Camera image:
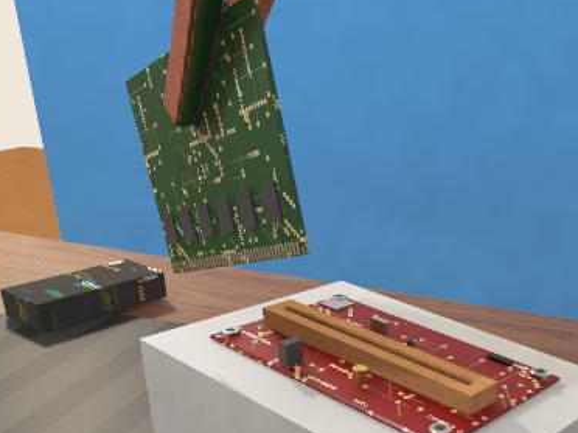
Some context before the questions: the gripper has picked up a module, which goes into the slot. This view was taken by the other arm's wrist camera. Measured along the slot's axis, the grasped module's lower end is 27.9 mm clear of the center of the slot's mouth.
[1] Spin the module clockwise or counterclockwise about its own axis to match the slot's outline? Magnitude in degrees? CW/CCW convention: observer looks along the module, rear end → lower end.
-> Counterclockwise, 6°
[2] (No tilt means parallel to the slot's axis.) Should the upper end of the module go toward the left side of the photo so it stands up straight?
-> No
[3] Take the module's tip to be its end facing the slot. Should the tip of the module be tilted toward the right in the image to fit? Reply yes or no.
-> no
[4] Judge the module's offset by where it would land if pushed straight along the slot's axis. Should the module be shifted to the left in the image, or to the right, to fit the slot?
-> It should be shifted to the right.
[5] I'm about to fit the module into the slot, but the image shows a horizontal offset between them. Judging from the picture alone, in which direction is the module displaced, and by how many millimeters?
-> Left, 44.8 mm.
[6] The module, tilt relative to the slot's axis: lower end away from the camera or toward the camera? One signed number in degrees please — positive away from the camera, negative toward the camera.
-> -16
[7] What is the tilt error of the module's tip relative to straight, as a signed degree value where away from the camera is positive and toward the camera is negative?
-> -16°
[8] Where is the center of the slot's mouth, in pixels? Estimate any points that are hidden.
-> (369, 341)
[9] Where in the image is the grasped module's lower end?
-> (232, 265)
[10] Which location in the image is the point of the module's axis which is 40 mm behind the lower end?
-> (202, 134)
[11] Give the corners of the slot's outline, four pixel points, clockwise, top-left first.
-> (285, 308), (291, 307), (470, 380), (465, 383)
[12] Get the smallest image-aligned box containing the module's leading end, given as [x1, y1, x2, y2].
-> [176, 254, 305, 273]
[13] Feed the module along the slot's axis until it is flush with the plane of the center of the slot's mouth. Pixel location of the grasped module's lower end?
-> (239, 344)
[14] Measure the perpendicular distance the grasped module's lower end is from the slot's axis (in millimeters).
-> 44.8 mm
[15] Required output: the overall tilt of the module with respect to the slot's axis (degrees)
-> 19°
